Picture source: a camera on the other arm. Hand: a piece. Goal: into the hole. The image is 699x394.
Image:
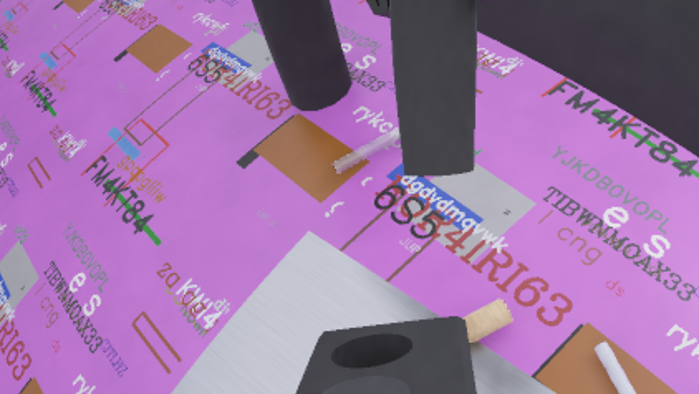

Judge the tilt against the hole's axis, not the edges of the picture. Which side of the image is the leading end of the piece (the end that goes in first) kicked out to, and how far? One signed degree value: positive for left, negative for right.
2°
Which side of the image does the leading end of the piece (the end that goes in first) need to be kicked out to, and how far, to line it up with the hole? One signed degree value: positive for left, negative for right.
-2°
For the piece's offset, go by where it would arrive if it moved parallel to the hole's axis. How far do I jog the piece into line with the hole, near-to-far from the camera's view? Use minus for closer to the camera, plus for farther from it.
-6.9 mm
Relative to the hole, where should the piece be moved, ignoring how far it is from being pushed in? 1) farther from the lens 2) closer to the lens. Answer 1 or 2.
2
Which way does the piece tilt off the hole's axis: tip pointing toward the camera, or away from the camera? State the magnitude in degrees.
1° away
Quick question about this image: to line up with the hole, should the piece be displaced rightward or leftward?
It should be displaced leftward.
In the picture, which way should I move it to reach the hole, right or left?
left
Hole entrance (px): (371, 349)
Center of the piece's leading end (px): (439, 171)
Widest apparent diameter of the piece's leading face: 70 px
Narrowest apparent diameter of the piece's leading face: 9 px
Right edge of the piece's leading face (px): (473, 168)
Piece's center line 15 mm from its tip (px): (435, 85)
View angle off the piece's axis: 82°
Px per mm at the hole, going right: 5.7
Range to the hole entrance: 10.8 cm
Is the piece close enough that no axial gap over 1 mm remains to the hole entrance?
No
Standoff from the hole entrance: 28.6 mm
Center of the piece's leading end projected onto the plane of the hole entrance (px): (452, 324)
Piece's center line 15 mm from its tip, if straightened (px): (432, 85)
